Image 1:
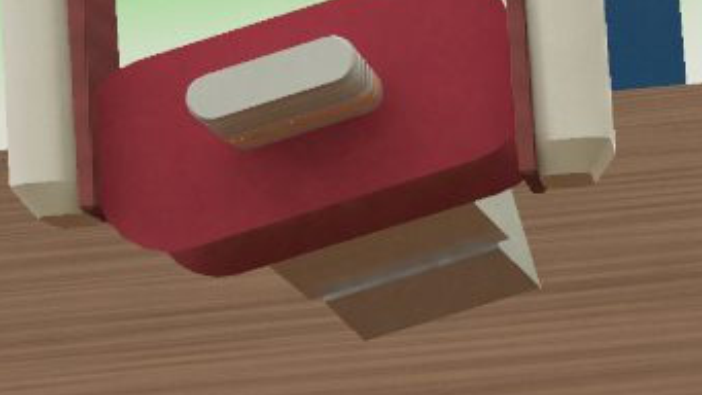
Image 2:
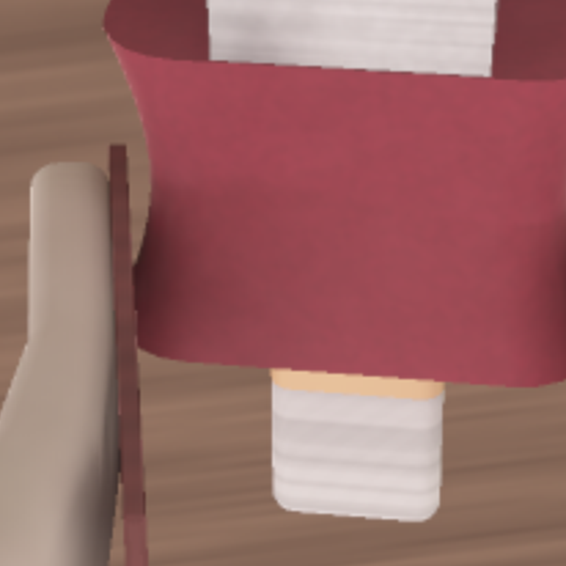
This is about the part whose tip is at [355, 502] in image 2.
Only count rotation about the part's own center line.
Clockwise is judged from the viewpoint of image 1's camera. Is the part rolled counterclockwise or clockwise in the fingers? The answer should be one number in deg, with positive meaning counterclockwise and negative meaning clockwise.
12.7
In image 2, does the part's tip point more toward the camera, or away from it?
away
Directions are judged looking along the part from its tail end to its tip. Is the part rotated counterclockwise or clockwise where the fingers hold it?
clockwise
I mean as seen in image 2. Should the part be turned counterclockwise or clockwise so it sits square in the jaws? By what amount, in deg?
counterclockwise, 12.7 deg
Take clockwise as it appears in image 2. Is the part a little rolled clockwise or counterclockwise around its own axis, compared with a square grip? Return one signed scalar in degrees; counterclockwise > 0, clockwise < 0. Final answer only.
-12.7
